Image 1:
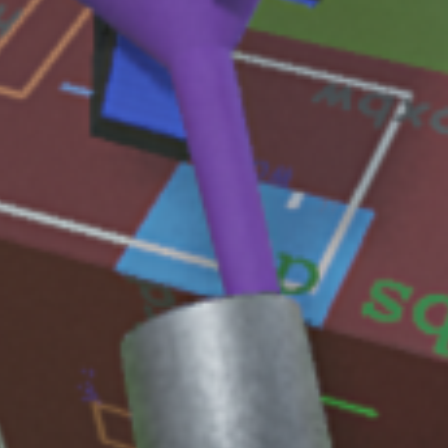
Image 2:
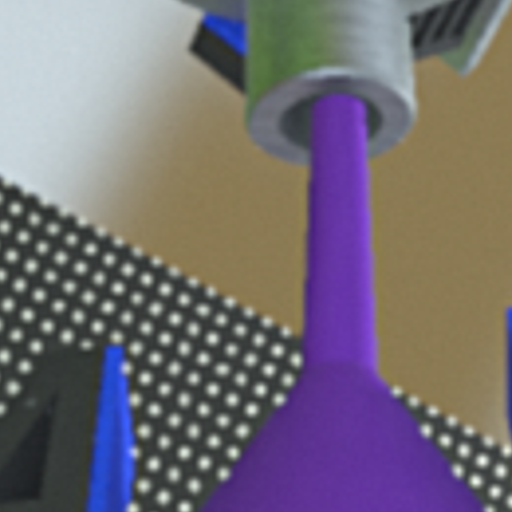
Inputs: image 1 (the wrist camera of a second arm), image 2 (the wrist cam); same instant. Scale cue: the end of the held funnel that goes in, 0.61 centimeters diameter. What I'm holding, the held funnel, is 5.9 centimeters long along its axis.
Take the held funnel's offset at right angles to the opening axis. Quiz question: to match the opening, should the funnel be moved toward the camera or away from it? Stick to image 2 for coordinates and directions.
Away from it
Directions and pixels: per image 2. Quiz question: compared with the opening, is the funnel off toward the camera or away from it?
Toward it
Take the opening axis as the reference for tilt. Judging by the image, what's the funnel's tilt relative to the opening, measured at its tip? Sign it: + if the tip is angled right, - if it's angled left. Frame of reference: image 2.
1.6°
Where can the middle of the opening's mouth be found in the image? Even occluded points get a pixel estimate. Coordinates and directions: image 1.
(210, 325)
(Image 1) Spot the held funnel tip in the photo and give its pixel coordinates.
(254, 301)
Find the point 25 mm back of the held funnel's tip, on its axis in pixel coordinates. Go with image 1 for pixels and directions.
(199, 56)
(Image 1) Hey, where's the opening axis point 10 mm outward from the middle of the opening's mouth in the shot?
(190, 218)
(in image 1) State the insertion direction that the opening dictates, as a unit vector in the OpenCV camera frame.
[0.25, 0.86, -0.46]
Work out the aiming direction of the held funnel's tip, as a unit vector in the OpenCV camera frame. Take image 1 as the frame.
[0.27, 0.84, -0.47]
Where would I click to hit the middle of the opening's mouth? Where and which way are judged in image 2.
(330, 122)
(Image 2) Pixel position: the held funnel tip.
(337, 109)
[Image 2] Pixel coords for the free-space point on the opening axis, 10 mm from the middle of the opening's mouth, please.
(333, 220)
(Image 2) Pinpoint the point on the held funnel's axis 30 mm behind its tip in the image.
(338, 448)
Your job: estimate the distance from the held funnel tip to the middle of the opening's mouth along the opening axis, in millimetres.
1.5 mm
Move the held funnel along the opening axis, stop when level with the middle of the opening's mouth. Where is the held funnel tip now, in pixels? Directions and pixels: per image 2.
(337, 96)
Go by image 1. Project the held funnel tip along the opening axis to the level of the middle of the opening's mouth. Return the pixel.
(257, 317)
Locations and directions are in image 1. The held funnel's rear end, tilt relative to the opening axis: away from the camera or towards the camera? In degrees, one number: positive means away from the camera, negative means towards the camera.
1.2
